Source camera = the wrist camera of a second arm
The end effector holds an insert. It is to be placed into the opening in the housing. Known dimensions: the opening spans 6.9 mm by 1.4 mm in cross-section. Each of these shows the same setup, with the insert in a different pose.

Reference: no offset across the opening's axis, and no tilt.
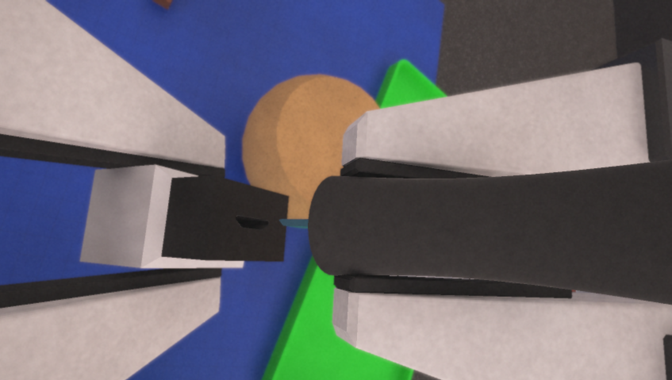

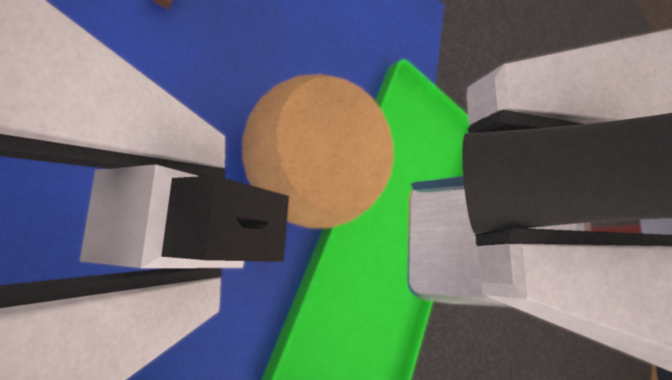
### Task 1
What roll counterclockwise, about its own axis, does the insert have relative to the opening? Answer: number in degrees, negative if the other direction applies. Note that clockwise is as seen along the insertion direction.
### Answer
3
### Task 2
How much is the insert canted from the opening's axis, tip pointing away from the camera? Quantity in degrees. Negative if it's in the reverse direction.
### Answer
-2
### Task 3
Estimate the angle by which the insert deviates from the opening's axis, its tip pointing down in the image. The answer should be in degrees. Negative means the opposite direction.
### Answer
4
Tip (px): (416, 188)
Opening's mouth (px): (253, 223)
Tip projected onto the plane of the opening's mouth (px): (281, 192)
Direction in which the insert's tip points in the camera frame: [-0.90, 0.09, 0.44]

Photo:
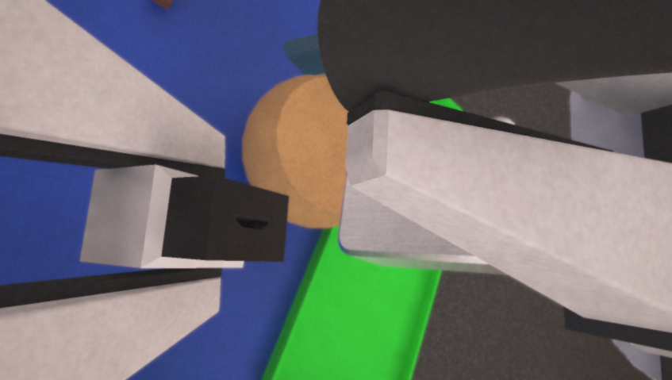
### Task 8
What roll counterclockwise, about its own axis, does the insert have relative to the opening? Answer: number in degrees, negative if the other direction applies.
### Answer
-7
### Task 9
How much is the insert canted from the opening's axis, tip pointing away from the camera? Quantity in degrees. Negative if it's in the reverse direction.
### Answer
2
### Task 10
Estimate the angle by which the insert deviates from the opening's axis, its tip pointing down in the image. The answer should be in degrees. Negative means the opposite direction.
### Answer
-1
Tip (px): (296, 63)
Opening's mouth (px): (253, 223)
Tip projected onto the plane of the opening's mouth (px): (208, 82)
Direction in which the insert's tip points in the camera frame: [-0.87, 0.01, 0.49]

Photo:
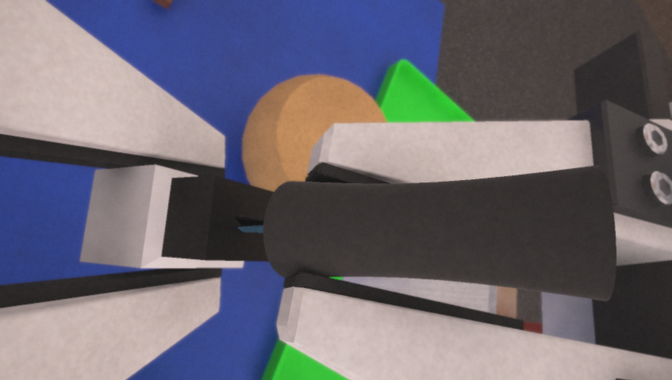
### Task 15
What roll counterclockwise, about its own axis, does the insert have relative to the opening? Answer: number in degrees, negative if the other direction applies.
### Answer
8
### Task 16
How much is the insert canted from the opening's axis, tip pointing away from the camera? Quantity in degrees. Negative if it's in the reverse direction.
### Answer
-3
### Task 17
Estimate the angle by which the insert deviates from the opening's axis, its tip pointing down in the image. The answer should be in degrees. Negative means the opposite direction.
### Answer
1
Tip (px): (249, 228)
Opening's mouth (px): (253, 223)
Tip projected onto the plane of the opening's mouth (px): (244, 228)
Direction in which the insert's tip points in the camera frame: [-0.91, 0.04, 0.42]

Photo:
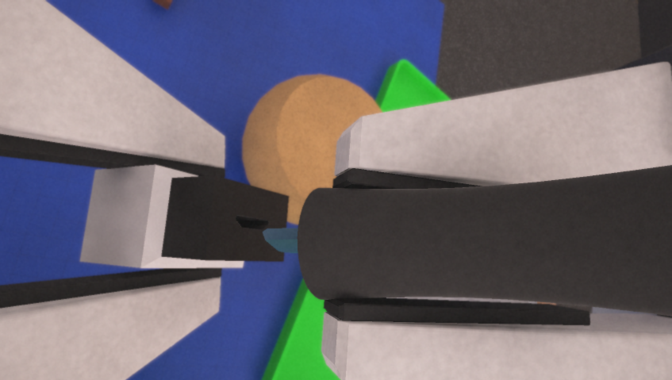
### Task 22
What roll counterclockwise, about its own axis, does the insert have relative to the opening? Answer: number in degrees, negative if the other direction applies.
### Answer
-21
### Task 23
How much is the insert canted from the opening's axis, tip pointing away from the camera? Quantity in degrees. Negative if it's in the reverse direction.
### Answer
-5
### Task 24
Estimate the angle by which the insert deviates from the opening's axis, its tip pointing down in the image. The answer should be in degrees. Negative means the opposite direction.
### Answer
3
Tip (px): (272, 243)
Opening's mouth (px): (253, 223)
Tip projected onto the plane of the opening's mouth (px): (226, 241)
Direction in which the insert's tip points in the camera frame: [-0.92, 0.06, 0.38]

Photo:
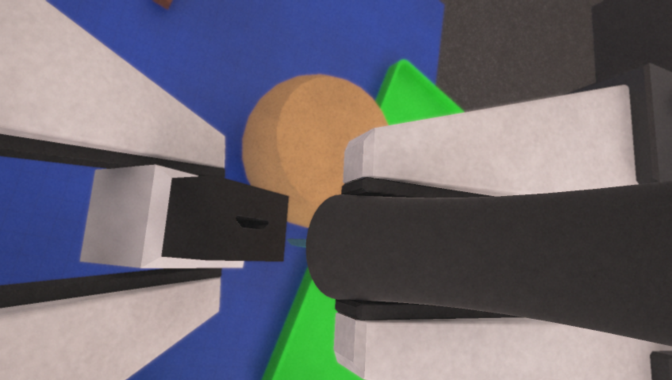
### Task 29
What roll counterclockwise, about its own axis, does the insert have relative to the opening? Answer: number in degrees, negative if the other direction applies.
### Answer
-3
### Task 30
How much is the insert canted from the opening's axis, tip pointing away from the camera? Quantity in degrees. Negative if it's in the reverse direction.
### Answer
10
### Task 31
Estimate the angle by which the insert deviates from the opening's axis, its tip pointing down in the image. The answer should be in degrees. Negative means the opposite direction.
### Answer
0
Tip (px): (300, 244)
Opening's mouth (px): (253, 223)
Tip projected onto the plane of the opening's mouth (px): (252, 241)
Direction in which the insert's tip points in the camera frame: [-0.79, 0.05, 0.61]

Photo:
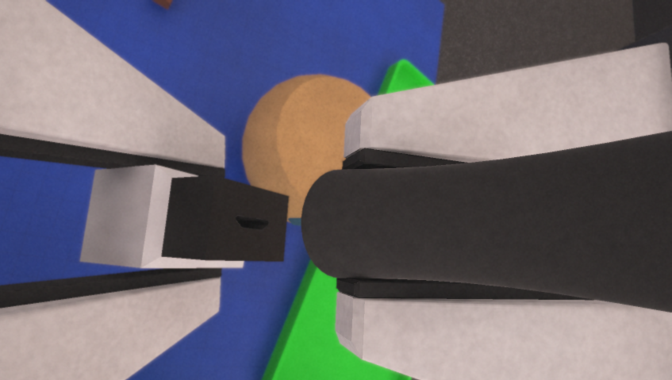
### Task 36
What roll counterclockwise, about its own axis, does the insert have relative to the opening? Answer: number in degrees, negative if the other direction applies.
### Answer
1
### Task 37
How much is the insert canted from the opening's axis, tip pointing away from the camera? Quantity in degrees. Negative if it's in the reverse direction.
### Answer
15
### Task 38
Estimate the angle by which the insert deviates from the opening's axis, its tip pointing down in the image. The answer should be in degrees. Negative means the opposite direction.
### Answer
1
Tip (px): (303, 223)
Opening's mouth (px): (253, 223)
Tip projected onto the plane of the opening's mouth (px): (246, 222)
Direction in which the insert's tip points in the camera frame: [-0.74, 0.07, 0.67]
